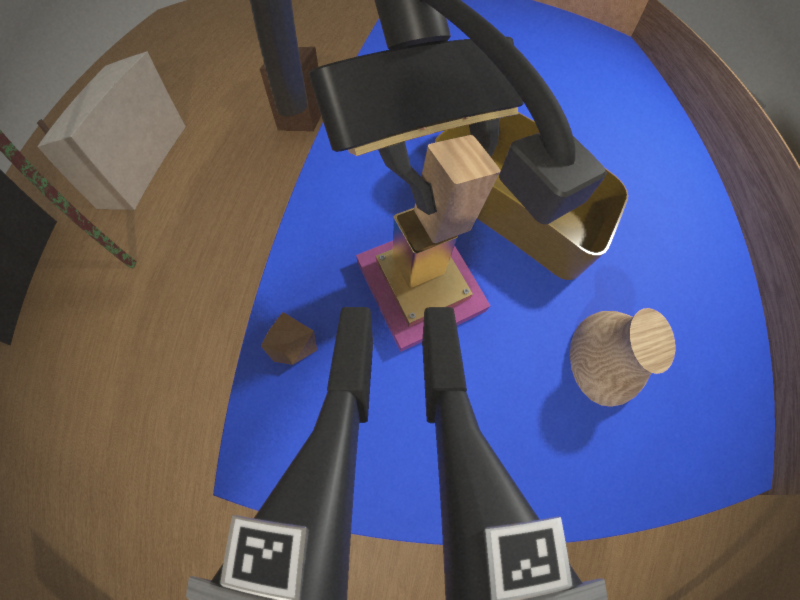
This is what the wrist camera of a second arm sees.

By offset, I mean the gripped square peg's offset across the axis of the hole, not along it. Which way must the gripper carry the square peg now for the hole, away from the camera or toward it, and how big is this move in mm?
Toward the camera, 9.4 mm.

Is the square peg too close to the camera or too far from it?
Too far

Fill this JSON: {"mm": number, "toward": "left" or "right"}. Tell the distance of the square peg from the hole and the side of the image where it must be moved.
{"mm": 12.8, "toward": "left"}

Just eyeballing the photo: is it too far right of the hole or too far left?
It's too far right.

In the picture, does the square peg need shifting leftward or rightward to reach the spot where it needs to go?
It needs shifting leftward.

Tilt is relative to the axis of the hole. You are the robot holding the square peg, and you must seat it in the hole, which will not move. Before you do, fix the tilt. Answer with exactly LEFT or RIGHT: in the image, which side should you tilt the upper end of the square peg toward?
LEFT

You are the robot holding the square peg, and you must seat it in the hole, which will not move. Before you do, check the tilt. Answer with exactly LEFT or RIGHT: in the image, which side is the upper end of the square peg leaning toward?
RIGHT

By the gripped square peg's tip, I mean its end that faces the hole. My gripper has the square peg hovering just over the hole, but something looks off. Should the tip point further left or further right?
Further right.
